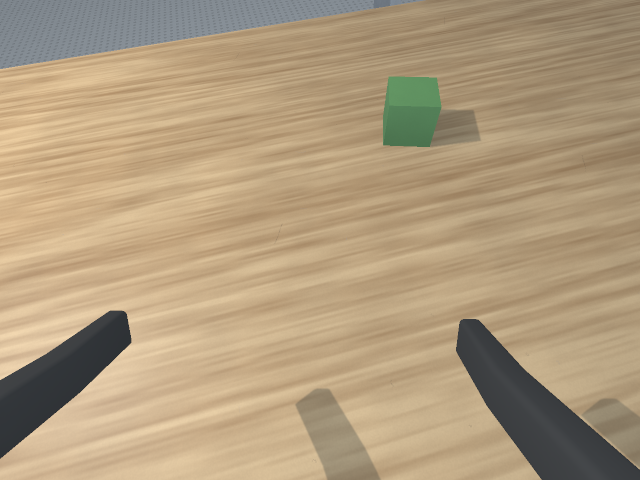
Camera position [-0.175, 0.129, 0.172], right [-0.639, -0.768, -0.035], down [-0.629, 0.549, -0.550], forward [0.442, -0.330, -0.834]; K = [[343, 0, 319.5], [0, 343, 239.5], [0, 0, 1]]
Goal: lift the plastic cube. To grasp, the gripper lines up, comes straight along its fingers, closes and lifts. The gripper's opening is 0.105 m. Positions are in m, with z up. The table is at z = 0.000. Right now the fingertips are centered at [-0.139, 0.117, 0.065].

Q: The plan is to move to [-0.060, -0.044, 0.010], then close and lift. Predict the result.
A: It's held firmly, and lifts cleanly.
